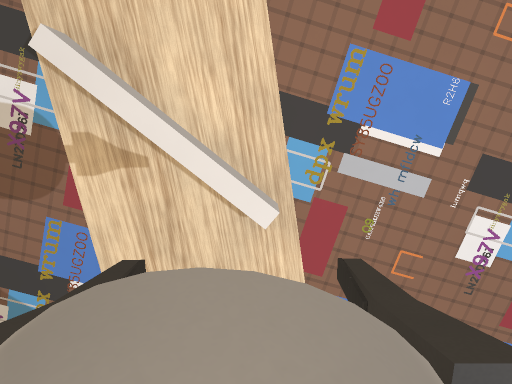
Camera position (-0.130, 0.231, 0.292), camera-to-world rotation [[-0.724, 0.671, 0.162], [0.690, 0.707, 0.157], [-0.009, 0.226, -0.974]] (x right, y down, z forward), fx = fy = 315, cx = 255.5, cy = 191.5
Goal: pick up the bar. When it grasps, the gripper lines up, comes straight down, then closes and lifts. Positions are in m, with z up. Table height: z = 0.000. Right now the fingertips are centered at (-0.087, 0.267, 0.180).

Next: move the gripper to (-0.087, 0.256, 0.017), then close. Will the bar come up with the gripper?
No.
